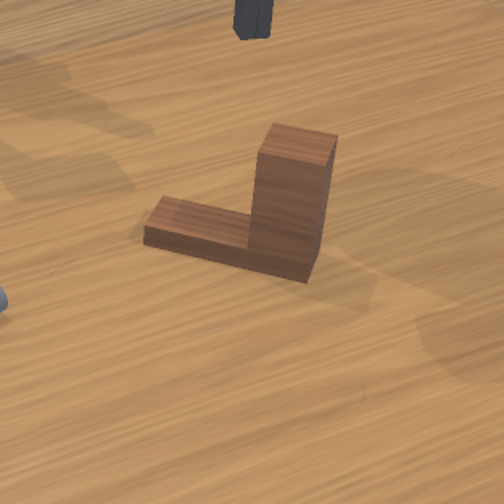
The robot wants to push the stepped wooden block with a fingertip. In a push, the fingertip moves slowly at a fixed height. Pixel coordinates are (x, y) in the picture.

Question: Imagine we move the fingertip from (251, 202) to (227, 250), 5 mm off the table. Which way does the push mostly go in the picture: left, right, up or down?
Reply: down

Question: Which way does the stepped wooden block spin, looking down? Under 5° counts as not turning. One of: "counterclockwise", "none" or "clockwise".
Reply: counterclockwise
